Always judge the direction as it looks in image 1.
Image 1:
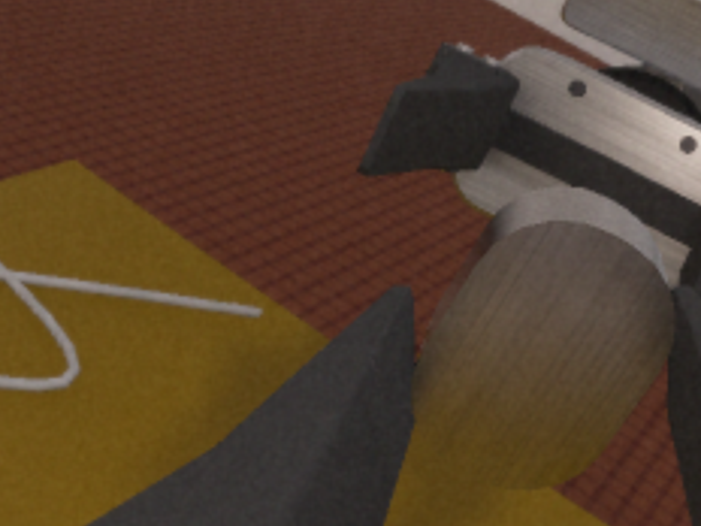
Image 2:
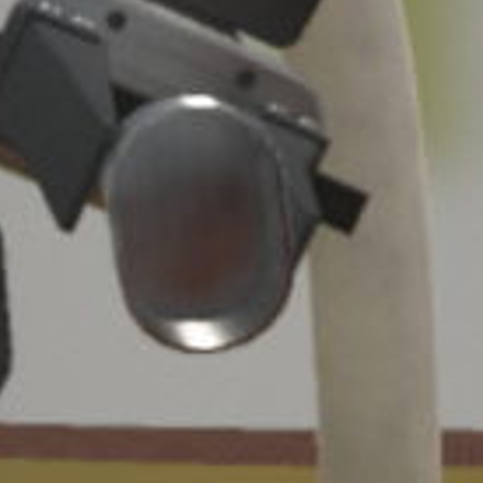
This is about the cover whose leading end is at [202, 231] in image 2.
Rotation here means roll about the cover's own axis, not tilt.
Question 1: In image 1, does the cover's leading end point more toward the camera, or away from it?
away
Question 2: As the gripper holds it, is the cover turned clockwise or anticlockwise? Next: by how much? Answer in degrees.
clockwise, 32 degrees
